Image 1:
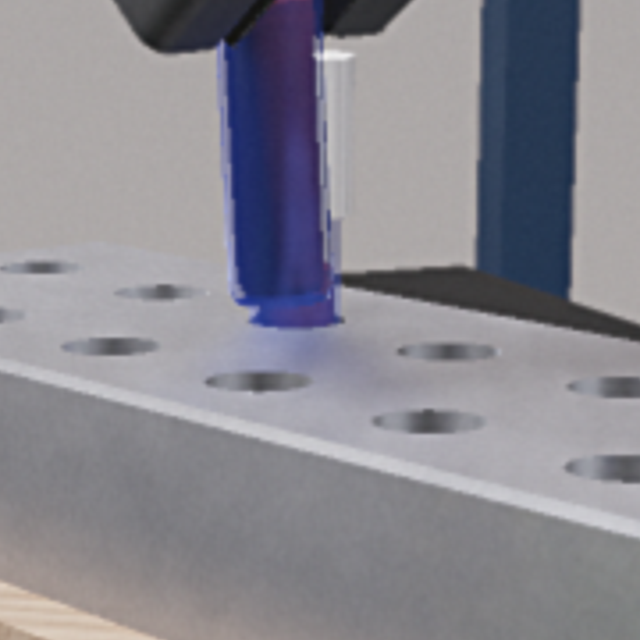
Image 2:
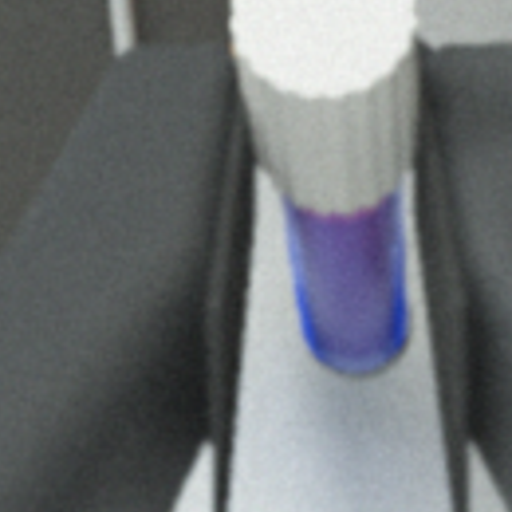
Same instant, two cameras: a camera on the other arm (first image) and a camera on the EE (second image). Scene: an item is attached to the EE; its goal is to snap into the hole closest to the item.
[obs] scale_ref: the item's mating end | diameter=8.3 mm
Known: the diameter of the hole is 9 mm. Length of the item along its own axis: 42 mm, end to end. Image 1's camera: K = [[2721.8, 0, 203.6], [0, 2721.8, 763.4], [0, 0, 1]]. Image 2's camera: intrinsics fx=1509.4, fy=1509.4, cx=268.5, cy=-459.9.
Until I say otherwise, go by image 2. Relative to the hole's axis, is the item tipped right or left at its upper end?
left

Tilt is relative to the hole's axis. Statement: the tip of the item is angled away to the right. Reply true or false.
true

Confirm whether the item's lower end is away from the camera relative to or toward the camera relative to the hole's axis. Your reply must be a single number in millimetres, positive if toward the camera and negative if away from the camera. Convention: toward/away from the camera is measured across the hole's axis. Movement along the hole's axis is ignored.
+2.6

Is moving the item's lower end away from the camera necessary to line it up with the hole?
yes

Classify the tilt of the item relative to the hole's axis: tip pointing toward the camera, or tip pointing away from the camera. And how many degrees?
1 deg toward

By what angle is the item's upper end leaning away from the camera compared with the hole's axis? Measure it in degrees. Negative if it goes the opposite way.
+1
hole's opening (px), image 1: (259, 381)
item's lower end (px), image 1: (281, 299)
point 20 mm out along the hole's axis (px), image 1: (258, 131)
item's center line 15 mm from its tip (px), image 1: (272, 108)
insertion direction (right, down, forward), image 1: [0.01, 0.95, 0.32]
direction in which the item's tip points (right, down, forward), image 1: [0.06, 0.94, 0.34]
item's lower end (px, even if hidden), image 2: (354, 318)
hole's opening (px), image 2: (356, 318)
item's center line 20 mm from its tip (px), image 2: (341, 192)
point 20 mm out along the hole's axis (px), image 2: (357, 207)
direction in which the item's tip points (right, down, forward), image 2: [0.08, 0.75, 0.65]
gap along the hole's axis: 7.0 mm
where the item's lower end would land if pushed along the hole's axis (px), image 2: (354, 353)
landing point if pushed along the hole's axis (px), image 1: (281, 385)
